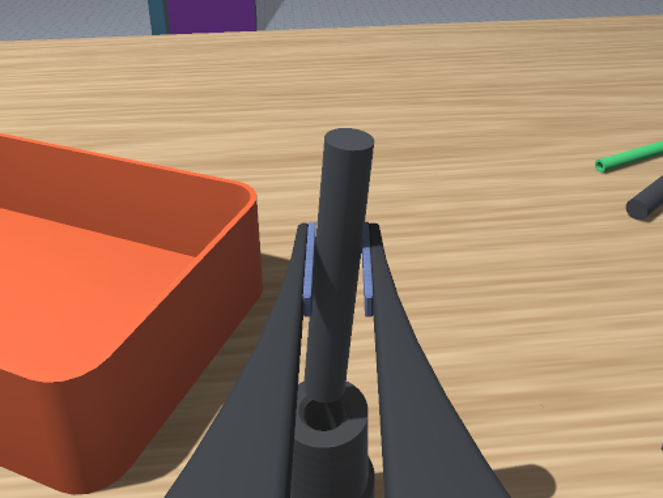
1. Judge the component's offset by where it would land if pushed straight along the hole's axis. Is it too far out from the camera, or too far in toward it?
Too far out from the camera, 1.4 mm.

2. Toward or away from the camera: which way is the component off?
Away from the camera

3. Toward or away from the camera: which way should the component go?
Toward the camera

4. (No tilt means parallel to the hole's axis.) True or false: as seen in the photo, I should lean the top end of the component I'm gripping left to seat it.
True
